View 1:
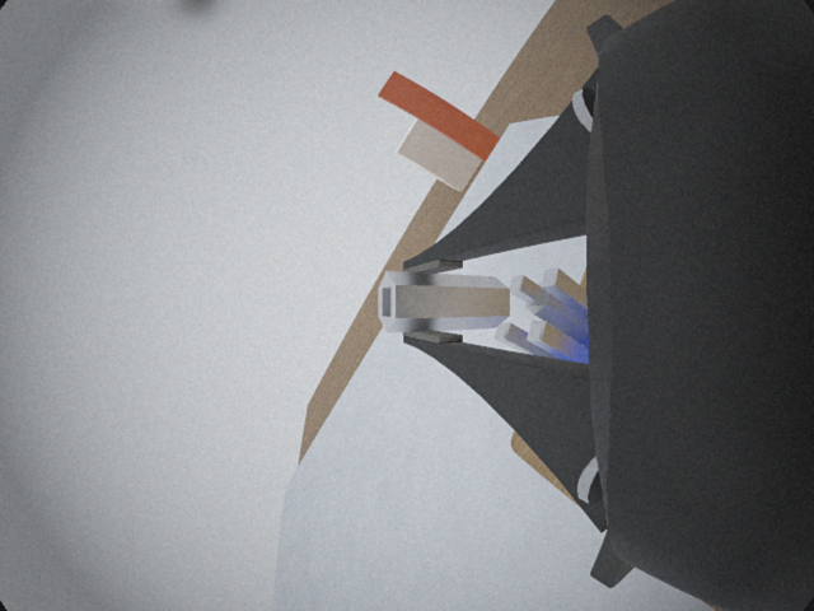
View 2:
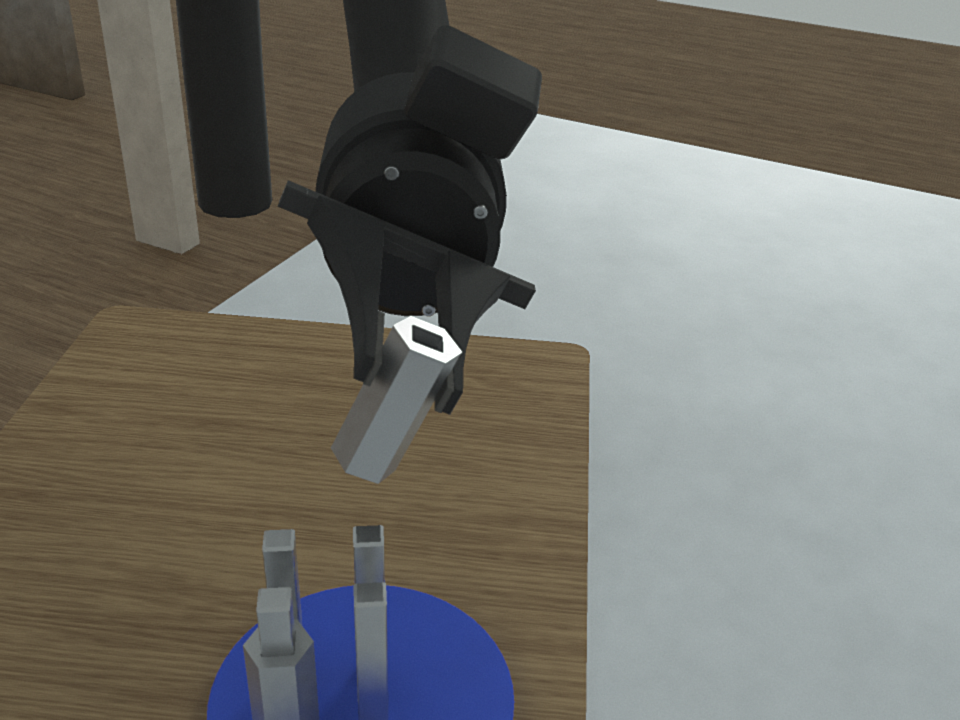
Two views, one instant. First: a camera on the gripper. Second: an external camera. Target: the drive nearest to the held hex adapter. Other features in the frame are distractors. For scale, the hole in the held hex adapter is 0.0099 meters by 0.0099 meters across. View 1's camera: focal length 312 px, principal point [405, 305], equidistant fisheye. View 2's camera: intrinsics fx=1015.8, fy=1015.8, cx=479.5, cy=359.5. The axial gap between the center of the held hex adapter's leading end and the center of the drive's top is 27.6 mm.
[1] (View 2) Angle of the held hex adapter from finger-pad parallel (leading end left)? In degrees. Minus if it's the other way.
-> 0.0

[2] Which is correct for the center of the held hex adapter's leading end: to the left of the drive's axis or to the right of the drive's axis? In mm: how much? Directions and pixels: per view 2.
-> left, 1 mm

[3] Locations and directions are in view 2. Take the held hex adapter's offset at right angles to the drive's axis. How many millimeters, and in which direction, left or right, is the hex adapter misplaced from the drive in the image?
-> 1 mm, left

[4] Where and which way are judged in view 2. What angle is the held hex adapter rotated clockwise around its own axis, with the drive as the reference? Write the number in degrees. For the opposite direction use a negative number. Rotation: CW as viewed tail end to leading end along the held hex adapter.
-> 3.7

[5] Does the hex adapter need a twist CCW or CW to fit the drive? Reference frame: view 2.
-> It needs a 3.7° twist CCW.

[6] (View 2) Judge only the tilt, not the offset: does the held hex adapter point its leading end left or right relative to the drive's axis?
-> left

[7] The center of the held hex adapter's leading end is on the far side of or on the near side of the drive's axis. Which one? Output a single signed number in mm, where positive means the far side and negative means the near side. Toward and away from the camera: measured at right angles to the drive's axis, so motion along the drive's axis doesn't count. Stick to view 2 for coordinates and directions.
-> 2

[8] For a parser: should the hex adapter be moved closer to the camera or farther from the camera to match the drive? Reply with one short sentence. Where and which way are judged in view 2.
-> It should be moved closer to the camera.

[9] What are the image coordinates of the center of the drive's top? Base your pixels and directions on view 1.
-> [535, 330]

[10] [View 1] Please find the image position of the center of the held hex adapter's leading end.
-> [495, 302]

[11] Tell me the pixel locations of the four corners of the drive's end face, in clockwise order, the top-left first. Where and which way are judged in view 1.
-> [531, 322], [543, 321], [538, 338], [526, 338]

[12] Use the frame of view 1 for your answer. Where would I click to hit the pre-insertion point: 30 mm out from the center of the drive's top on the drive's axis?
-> [487, 302]

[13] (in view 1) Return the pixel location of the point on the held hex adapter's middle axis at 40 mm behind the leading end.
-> [403, 302]

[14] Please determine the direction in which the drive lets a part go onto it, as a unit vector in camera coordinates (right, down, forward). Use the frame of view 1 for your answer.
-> [0.86, 0.41, 0.32]

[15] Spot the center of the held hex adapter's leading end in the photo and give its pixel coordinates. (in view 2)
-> [362, 460]

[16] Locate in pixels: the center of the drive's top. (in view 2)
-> [368, 533]

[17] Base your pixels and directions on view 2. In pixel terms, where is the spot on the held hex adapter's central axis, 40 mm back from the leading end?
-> [418, 356]

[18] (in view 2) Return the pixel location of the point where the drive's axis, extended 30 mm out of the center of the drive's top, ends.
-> [366, 458]

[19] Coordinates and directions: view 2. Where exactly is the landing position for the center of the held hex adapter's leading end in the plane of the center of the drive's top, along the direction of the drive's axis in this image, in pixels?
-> [364, 528]

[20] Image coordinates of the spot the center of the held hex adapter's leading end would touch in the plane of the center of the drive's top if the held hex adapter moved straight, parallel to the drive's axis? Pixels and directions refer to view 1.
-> [539, 328]

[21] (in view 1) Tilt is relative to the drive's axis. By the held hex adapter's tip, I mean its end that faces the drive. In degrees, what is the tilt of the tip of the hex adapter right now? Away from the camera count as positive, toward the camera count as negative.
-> +9.2°

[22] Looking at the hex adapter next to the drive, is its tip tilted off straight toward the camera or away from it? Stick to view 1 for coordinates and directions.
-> Its tip is tilted off away from the camera.
